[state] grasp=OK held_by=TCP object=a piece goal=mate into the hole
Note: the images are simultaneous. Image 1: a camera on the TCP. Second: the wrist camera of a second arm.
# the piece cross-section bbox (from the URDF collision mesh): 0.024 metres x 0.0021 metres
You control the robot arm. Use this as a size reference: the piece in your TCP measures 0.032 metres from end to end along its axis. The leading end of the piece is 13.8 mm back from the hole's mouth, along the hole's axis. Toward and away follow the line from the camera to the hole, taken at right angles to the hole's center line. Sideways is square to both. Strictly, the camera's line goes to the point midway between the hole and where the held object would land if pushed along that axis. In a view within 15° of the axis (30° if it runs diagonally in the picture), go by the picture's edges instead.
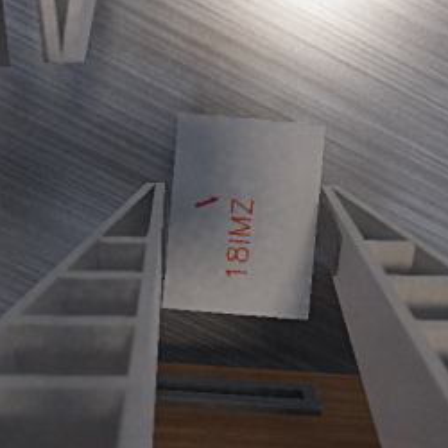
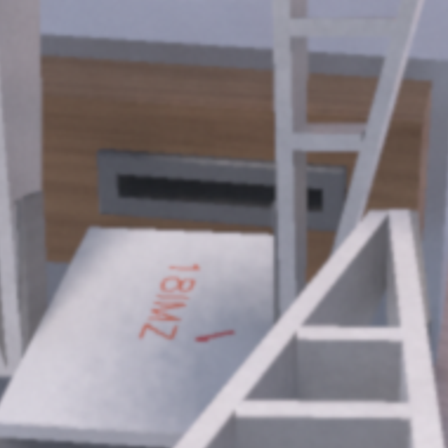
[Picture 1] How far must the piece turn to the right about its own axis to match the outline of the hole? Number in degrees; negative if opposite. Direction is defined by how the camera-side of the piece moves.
-3

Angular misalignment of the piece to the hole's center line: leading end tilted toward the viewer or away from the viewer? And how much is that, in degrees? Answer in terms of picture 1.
14° toward

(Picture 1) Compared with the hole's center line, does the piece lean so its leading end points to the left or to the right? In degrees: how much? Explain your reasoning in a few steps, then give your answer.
Leading end at (234,313)
30 mm back along its center line: (250,131)
If it were straight, that would be at (248,131)
The difference has a component of 2.5 px to the right
At about 6.32 px/mm, that's 2.5 / 6.32 = 0.4 mm
Its tail end leans asin(0.4 / 30) = 1° that way, so its leading end points to the left
Answer: 1° left
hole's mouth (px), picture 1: (230,389)
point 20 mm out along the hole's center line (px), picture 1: (238,278)
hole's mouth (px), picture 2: (219,193)
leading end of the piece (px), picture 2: (196,238)
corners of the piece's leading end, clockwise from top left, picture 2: (89,226), (302,235), (303,251), (92,242)
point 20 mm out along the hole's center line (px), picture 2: (181,257)
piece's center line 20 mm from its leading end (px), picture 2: (149,354)
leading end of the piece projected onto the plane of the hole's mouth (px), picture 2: (220,196)
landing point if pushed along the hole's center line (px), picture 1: (229,388)
